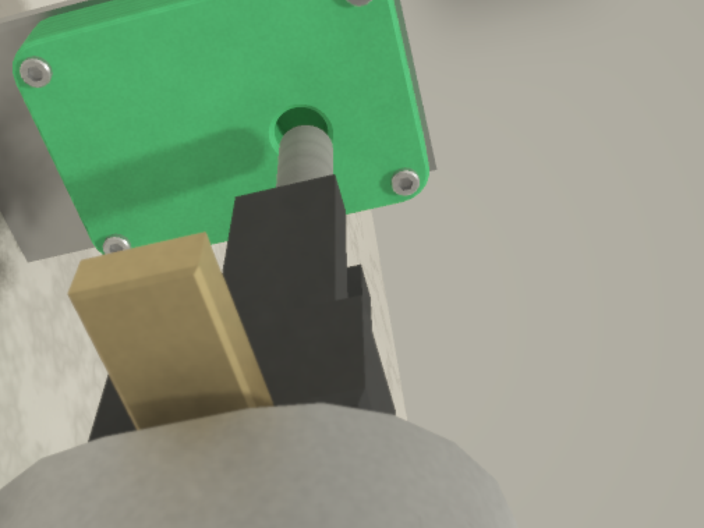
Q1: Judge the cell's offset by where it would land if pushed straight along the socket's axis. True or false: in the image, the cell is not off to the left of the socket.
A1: True

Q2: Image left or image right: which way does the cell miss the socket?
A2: Image right

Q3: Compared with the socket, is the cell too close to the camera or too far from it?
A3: Too close

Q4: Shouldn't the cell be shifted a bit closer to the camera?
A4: No
